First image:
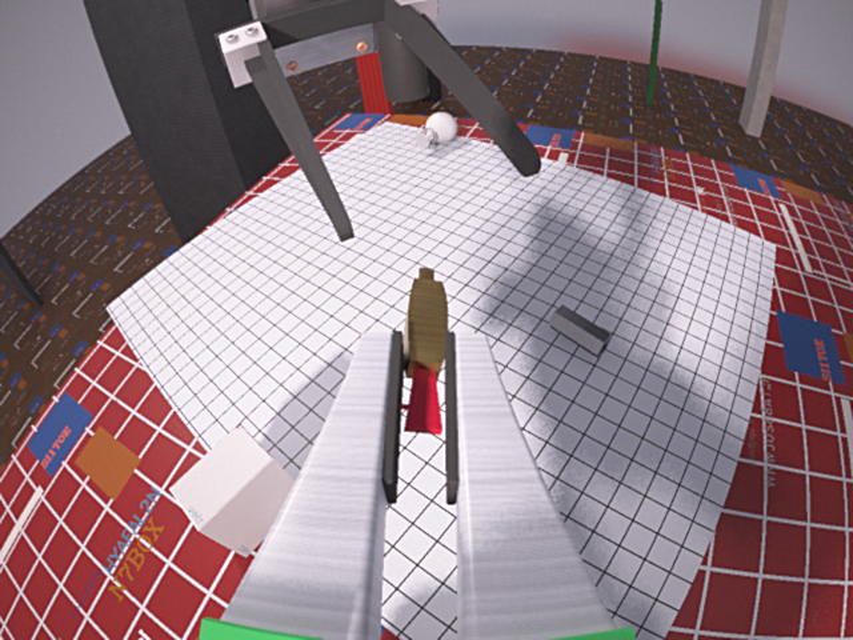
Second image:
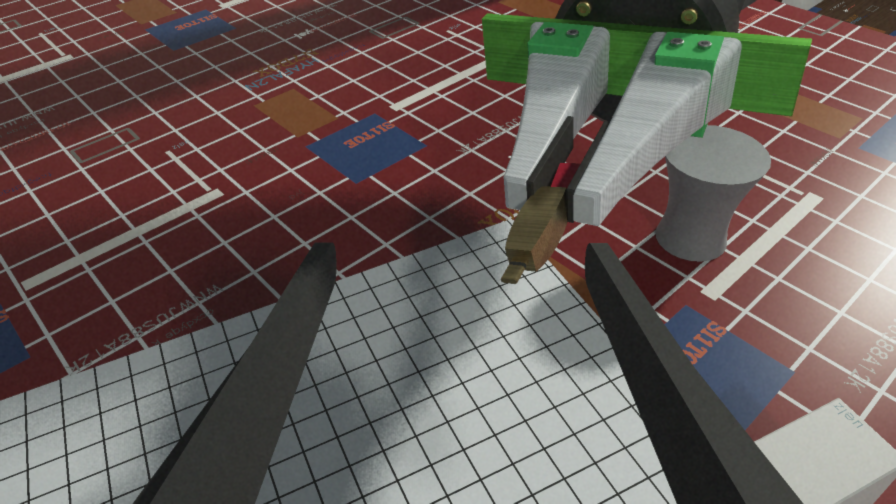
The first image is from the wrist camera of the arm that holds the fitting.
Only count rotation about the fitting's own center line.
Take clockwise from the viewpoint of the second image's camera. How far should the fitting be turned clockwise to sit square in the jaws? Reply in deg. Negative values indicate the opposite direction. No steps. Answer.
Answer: 10
